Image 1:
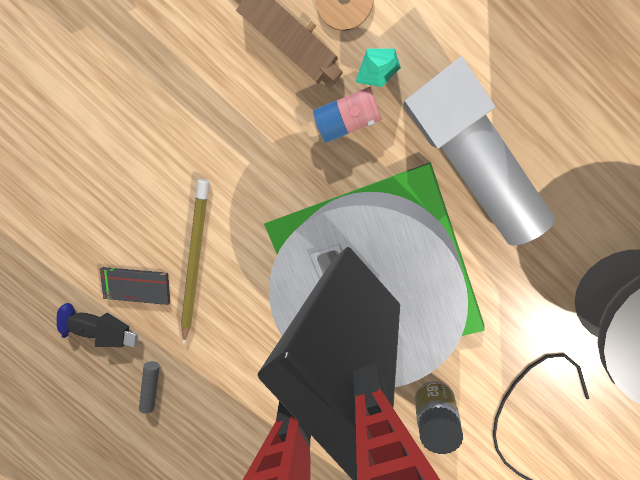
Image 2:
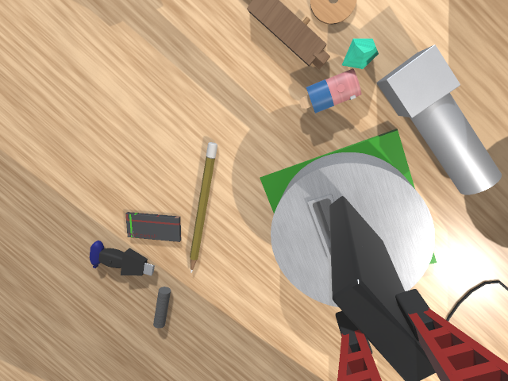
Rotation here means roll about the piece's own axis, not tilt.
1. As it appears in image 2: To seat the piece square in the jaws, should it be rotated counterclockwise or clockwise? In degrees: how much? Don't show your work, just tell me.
21.0 degrees clockwise
